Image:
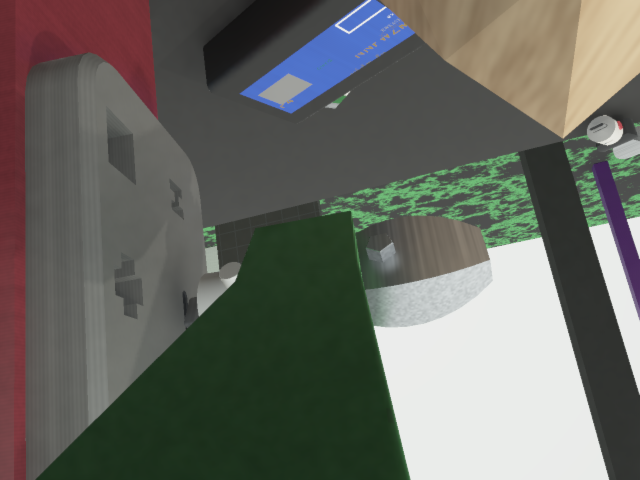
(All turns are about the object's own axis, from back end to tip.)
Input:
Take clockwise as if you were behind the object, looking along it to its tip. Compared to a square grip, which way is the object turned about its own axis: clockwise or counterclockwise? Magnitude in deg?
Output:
17° counterclockwise
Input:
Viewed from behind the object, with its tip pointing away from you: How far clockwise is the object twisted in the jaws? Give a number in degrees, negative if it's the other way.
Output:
-17
